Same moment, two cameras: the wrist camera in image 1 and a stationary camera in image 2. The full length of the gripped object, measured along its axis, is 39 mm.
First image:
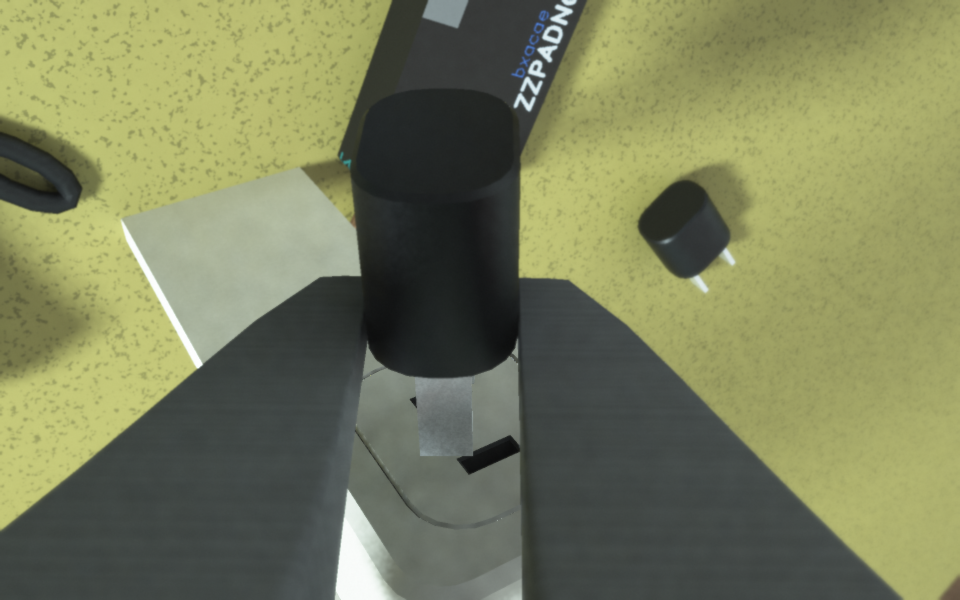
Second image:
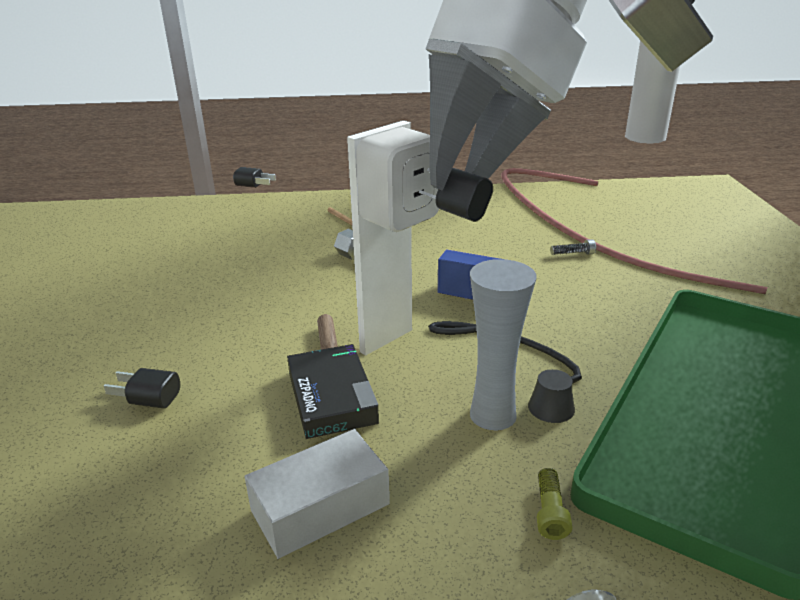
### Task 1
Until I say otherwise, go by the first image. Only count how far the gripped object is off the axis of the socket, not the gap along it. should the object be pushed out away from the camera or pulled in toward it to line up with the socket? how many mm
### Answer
pushed out away from the camera, 1.9 mm

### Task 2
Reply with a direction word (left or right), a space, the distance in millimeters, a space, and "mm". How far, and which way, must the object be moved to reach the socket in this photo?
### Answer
right 2.0 mm

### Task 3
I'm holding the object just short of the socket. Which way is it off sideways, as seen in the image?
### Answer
Left.

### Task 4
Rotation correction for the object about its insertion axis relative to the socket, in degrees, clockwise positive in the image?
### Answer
-31
